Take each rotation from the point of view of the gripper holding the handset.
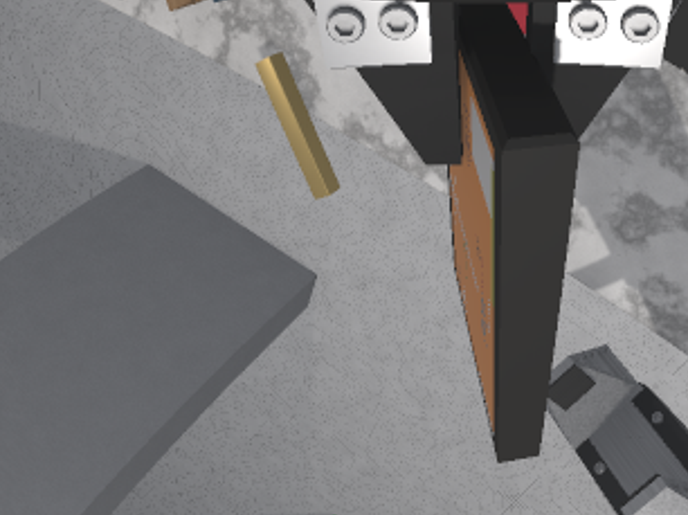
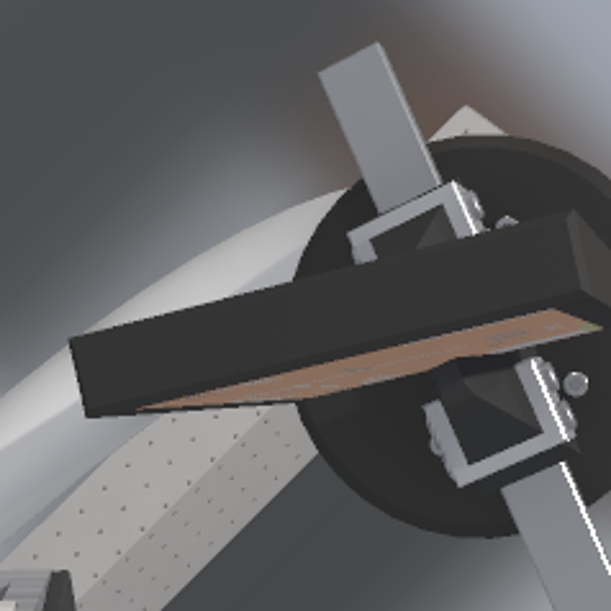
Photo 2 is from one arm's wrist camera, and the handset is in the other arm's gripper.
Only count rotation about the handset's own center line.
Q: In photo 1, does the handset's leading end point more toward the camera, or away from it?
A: away
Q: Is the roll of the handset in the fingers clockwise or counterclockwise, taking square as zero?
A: counterclockwise
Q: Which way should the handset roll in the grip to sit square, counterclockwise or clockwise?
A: clockwise
